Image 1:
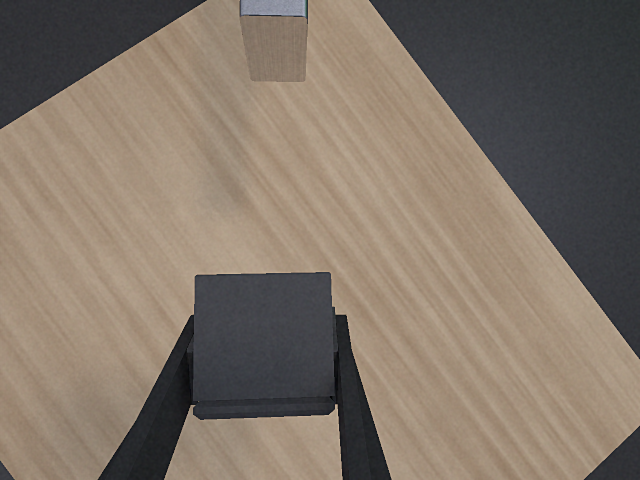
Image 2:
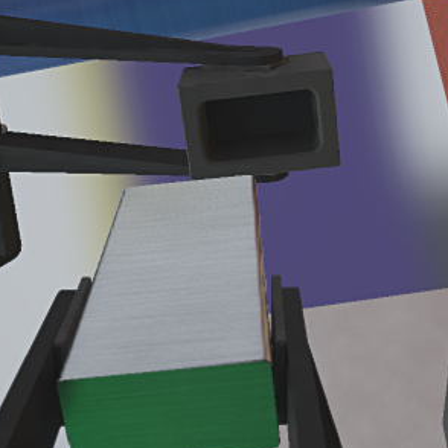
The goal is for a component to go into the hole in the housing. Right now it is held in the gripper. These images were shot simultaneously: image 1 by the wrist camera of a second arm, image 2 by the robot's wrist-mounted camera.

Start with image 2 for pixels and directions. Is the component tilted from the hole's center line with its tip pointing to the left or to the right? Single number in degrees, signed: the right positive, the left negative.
-1
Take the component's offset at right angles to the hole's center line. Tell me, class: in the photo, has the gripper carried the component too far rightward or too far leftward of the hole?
It has carried it too far leftward.
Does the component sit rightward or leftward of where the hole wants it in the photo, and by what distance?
Leftward, 15.7 mm
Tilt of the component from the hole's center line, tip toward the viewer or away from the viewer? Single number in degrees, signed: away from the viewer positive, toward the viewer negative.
-1
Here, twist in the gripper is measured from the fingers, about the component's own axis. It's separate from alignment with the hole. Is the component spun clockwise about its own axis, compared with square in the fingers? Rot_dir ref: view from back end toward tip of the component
no
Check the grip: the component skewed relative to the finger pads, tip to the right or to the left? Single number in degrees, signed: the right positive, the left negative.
-1
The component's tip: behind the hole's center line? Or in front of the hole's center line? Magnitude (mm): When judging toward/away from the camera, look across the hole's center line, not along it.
behind, 5.9 mm
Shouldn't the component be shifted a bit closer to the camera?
Yes
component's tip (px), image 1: (275, 52)
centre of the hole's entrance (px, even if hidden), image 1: (267, 282)
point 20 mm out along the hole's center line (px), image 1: (266, 204)
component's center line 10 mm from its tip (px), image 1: (276, 14)
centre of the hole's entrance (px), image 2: (260, 127)
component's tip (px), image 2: (192, 211)
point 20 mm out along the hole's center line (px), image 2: (261, 147)
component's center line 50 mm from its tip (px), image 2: (179, 327)
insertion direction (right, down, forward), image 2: [0.02, -0.30, 0.95]
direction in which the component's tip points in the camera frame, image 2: [0.00, -0.32, 0.95]
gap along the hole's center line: 52.8 mm
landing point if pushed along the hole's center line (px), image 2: (203, 144)
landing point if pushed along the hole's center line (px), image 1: (279, 275)
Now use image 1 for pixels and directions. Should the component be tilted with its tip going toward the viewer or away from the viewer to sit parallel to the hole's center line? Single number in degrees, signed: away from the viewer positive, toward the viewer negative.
1
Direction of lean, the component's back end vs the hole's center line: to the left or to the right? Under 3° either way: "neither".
neither
